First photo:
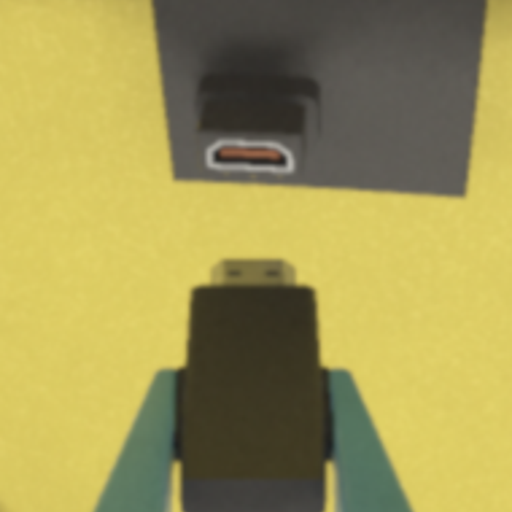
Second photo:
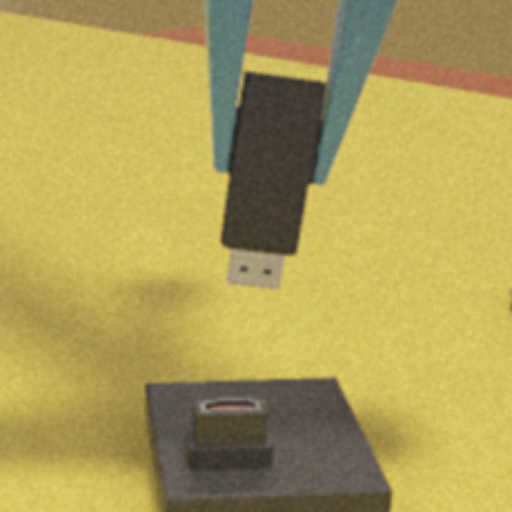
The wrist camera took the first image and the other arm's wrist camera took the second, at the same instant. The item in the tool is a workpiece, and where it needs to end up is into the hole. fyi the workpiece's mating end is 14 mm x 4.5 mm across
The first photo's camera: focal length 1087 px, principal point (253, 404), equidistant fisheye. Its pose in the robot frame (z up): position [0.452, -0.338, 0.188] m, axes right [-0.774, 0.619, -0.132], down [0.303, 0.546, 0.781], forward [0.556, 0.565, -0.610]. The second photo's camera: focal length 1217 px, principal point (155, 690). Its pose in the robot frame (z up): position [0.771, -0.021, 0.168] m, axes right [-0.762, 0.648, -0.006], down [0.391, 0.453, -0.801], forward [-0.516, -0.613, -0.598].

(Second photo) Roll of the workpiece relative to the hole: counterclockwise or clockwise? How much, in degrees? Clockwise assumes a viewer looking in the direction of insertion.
clockwise, 2°
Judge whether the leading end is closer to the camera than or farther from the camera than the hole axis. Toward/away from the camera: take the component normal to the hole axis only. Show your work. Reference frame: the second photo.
The second photo: leading end at (252, 285), hole at (230, 404)
The first photo: leading end at (253, 268), hole at (249, 155)
Let g be the gap along the axis, d the offset away from the second photo's camera, and s the offset to the right in the second photo
s ≈ 4.8 mm
In the second photo it looks 30.7 mm out along the axis: 0.92 g + 0.4 d = 30.7
In the first photo it looks 18.1 mm out along the axis: 0.64 g - 0.77 d - 0.05 s = 18.1
Solving: g = 32.1 mm, d = 2.9 mm
Answer: farther
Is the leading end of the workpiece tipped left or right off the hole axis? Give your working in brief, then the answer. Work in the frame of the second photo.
Leading end at (252, 285)
30 mm back along its center line: (271, 162)
If it were straight, that would be at (257, 164)
The difference has a component of 14.3 px right
At about 4.01 px/mm, that's 14.3 / 4.01 = 3.6 mm
Its back end leans asin(3.6 / 30) = 7° that way, so its leading end points left
Answer: left
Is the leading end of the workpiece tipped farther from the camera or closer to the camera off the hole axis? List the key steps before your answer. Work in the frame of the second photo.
If it were straight, the workpiece would be seen about 72° from end-on
It's seen about 80° from end-on
Its back end leans 80 - 72 = 8° farther from the camera, so its leading end points closer to the camera
Answer: closer
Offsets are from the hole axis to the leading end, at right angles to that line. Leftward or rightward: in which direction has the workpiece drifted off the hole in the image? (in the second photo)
Rightward
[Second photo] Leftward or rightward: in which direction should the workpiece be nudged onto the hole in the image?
Leftward
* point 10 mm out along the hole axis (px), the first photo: (241, 189)
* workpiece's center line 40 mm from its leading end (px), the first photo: (253, 446)
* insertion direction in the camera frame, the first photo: [0.13, -0.78, 0.61]
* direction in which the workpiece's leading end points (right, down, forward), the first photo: [0.00, -0.71, 0.71]
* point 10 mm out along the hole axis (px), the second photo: (231, 370)
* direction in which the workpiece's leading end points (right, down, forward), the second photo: [-0.12, 0.86, 0.49]
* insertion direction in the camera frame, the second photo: [0.01, 0.80, 0.60]
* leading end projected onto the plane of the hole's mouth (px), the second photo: (247, 400)
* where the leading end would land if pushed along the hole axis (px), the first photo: (276, 148)
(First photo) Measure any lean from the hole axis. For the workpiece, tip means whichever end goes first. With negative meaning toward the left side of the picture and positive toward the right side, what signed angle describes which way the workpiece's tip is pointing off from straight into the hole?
-6°
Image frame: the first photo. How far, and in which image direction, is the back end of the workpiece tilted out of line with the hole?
6° to the right
